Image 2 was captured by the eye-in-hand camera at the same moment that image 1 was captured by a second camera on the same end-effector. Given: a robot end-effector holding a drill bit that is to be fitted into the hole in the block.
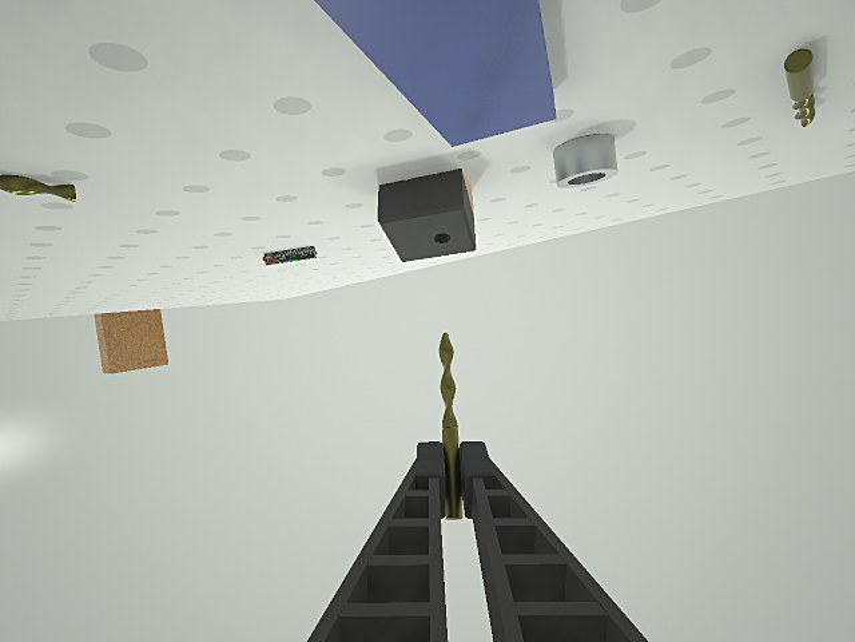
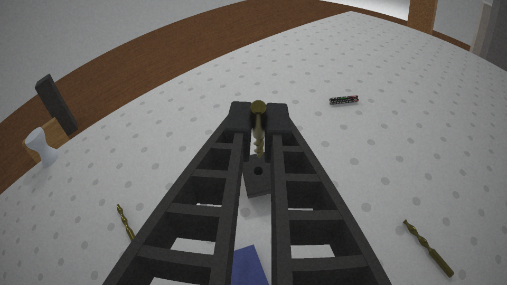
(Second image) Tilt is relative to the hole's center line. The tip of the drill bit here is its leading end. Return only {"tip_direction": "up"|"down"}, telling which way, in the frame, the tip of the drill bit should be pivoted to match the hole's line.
{"tip_direction": "down"}
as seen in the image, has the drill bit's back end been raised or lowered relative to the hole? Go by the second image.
it's been lowered.
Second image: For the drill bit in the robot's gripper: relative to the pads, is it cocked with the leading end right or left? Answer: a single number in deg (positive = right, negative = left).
1.1
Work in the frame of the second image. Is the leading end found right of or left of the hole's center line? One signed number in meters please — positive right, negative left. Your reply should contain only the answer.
-0.0001
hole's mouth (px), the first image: [442, 238]
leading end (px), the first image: [445, 335]
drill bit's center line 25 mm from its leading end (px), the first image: [449, 408]
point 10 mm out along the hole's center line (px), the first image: [443, 261]
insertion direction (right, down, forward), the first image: [-0.01, -0.91, 0.42]
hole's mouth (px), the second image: [258, 170]
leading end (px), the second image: [258, 153]
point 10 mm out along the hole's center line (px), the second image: [258, 167]
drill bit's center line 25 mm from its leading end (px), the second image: [258, 138]
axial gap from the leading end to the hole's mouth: 0.0390 m
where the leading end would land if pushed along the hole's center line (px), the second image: [258, 169]
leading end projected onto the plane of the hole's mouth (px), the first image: [442, 239]
